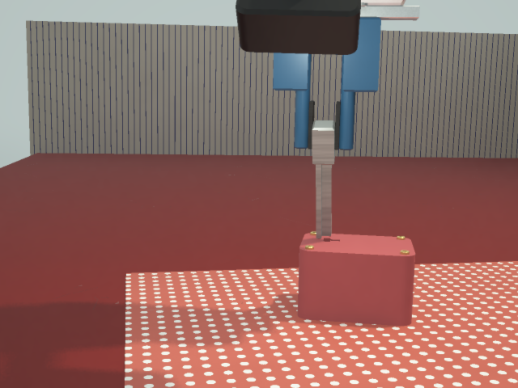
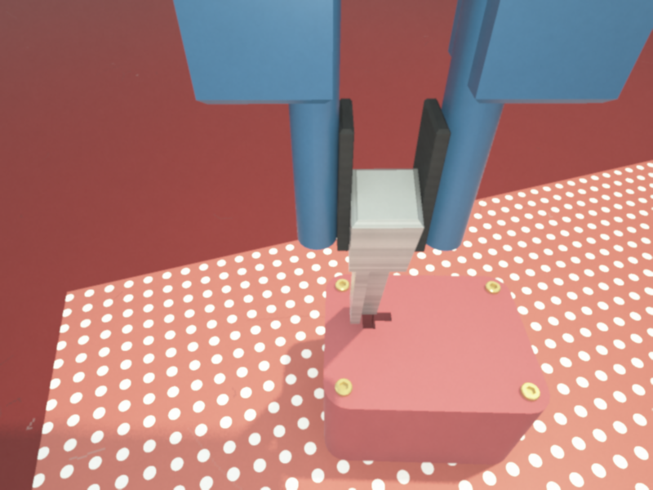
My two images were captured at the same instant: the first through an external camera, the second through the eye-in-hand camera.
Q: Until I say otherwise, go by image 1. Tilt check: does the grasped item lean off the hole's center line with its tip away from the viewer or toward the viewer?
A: away

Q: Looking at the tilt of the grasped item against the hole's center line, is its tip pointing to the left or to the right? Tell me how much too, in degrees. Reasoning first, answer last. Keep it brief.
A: Tip at (323, 235)
50 mm back along its center line: (323, 154)
If it were straight, that would be at (327, 145)
The difference has a component of 2.7 px to the left
At about 1.88 px/mm, that's 2.7 / 1.88 = 1.4 mm
Its tail end leans asin(1.4 / 50) = 2° that way, so its tip points to the right
Answer: 2° right
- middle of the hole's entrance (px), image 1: (331, 240)
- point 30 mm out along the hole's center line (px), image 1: (333, 186)
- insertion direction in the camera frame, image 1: [-0.02, 0.99, 0.15]
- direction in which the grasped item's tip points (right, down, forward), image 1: [0.05, 0.87, 0.48]
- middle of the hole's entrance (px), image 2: (376, 316)
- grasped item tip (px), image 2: (363, 310)
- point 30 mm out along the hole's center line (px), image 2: (386, 248)
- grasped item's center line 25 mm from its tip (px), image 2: (368, 283)
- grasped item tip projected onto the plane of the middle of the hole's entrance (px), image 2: (362, 315)
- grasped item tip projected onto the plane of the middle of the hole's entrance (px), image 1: (323, 239)

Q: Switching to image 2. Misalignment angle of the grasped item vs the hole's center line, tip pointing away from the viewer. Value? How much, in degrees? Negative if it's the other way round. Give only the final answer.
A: 20

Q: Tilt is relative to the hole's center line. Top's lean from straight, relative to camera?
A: 20° toward the camera.
